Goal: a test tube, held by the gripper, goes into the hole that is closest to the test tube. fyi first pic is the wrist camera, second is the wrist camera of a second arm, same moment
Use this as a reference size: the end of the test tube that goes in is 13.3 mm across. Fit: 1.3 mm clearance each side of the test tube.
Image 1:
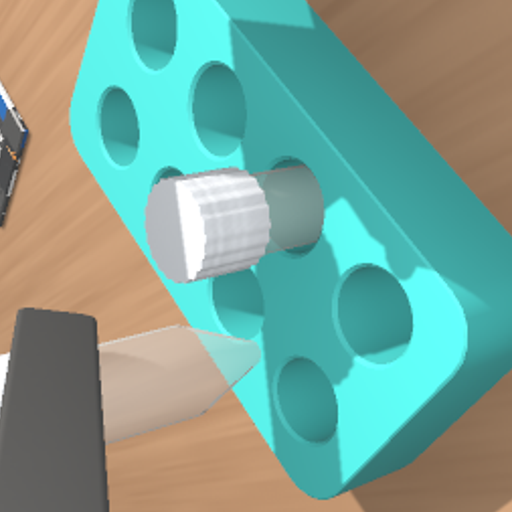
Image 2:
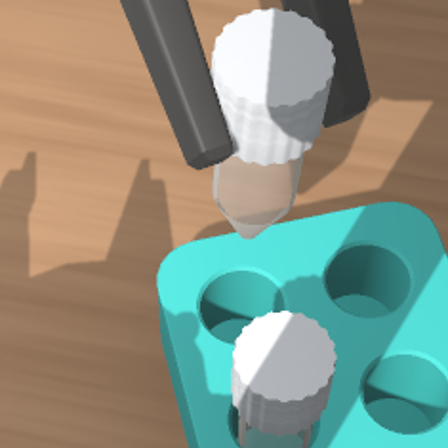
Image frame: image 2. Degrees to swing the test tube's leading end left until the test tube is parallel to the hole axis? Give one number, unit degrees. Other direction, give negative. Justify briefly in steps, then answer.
Leading end at (247, 231)
30 mm back along its center line: (265, 116)
If it were straight, that would be at (255, 111)
The difference has a component of 9.8 px right
At about 6.93 px/mm, that's 9.8 / 6.93 = 1.4 mm
Its tail end leans asin(1.4 / 30) = 3° that way, so its leading end points left
=> -3
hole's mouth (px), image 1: (370, 316)
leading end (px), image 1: (254, 352)
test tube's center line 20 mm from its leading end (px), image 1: (136, 384)
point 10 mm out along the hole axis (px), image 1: (324, 330)
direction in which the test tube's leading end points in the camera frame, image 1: [0.87, -0.25, 0.43]
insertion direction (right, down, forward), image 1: [0.84, -0.27, 0.47]
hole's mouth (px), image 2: (242, 305)
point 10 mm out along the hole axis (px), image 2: (244, 275)
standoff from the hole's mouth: 23.9 mm
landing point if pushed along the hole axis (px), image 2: (243, 304)
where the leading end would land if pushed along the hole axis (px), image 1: (370, 317)
